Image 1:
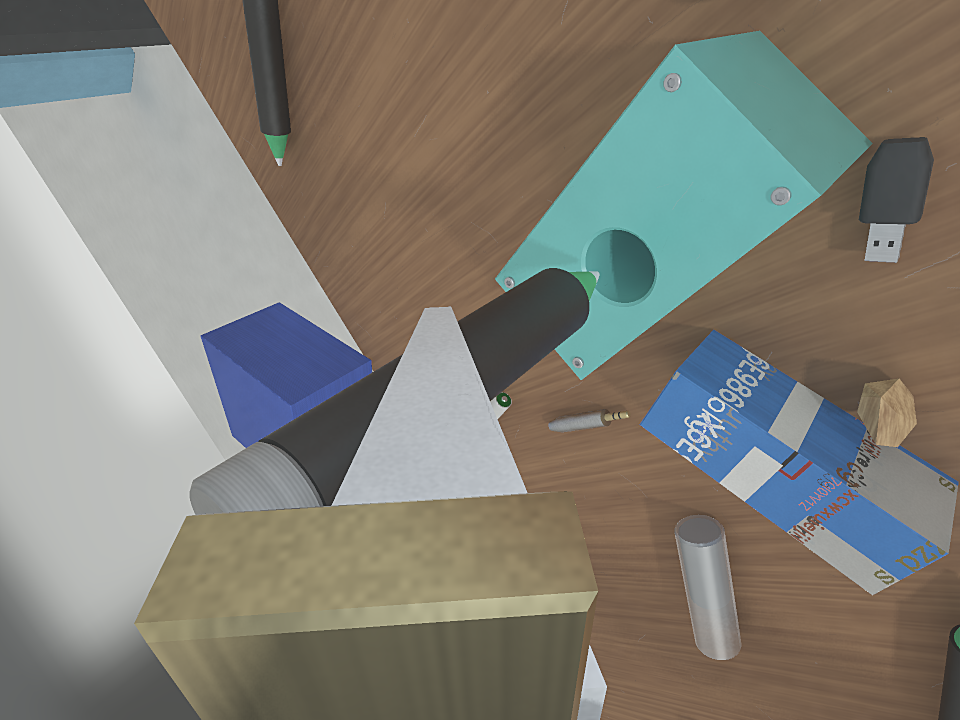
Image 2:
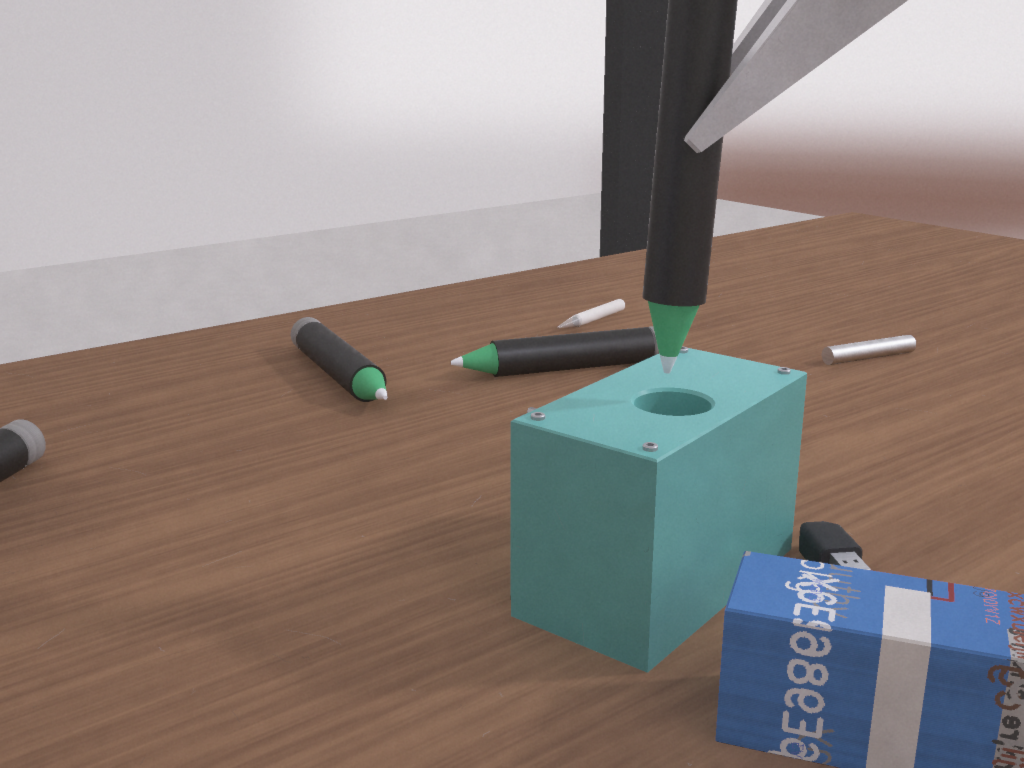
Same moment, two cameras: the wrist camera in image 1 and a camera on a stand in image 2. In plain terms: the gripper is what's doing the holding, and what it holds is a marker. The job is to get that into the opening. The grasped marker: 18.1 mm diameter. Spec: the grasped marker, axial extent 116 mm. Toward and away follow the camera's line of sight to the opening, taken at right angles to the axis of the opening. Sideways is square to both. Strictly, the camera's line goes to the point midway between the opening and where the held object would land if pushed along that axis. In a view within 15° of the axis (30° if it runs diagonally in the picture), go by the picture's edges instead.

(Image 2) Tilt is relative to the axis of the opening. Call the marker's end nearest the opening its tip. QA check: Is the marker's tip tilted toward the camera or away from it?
The tip is tilted 2° toward the camera.
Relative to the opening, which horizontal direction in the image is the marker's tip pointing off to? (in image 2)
Left
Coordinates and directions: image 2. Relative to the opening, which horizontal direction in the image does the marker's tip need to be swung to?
Right
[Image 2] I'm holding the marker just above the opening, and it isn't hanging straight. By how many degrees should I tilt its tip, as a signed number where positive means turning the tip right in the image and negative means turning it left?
3°
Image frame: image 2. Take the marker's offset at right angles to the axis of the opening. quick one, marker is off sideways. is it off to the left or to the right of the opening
to the left
